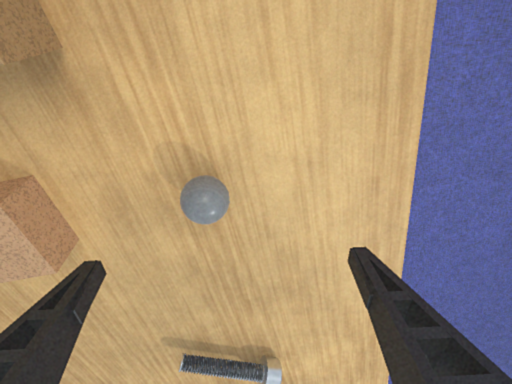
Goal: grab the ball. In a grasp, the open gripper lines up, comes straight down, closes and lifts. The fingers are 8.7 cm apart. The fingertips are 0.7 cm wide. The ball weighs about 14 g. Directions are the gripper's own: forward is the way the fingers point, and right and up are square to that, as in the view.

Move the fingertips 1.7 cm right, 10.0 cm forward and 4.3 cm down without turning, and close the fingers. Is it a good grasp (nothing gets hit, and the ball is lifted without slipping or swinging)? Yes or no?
No
